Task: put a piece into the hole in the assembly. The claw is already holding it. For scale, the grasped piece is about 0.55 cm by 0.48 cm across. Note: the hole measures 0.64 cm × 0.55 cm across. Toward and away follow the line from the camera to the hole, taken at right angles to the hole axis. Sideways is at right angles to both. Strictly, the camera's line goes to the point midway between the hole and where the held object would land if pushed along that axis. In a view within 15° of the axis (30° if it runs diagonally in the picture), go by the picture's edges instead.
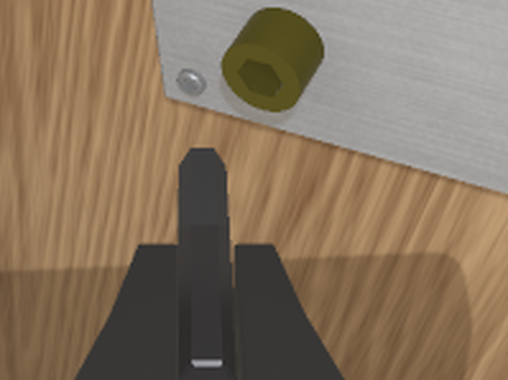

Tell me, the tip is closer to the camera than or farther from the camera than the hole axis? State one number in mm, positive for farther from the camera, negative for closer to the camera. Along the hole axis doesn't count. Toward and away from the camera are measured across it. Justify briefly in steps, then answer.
Tip at x=202, y=164, hole at x=260, y=78
Gap along the axis ≈ 16.7 mm
Pushed straight in, it lands at x=262, y=74
Its miss has a component of 4.5 px closer to the camera
Scale that way ≈ 5.35 px/mm
Offset = 4.5 / 5.35 = 0.8 mm
Answer: -0.8

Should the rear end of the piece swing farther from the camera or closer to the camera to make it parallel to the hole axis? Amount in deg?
28 degrees farther

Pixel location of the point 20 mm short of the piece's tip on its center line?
x=204, y=266

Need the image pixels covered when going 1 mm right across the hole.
8.1

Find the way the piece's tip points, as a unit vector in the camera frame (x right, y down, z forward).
[0.00, -0.43, 0.90]

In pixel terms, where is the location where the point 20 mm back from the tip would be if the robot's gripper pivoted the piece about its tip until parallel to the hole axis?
x=116, y=292
